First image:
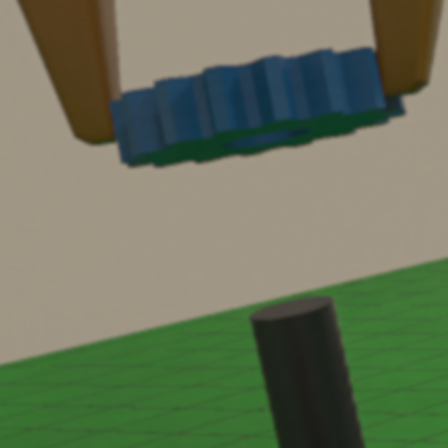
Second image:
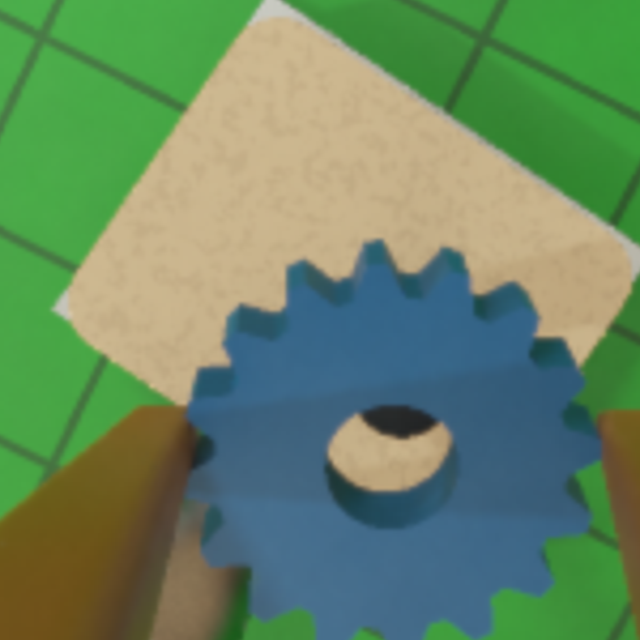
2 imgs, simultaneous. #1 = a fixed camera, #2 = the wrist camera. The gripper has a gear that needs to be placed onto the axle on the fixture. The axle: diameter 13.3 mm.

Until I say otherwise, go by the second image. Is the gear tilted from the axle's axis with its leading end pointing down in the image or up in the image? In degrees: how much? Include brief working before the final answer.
Leading end at [387, 432]
10 mm back along its center line: [392, 469]
If it were straight, that would be at [386, 450]
The difference has a component of 19.9 px down in the image
At about 9.63 px/mm, that's 19.9 / 9.63 = 2.1 mm
Its tail end leans asin(2.1 / 10) = 12° that way, so its leading end points up in the image
Final answer: 12° up

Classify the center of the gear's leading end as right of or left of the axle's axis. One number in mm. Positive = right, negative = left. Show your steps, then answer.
Leading end at [387, 432], axle at [402, 386]
Gap along the axis ≈ 26.8 mm
Pushed straight on, it lands at [389, 393]
Its miss has a component of 12.6 px left
Scale that way ≈ 7.88 px/mm
Offset = 12.6 / 7.88 = 1.6 mm
Final answer: -1.6
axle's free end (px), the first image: [291, 307]
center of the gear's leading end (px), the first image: [266, 138]
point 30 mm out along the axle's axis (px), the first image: [250, 121]
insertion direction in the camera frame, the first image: [0.17, 0.97, 0.17]
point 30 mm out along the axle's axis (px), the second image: [402, 429]
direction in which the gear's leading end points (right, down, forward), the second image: [-0.06, -0.22, 0.97]
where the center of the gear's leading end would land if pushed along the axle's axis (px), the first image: [302, 304]
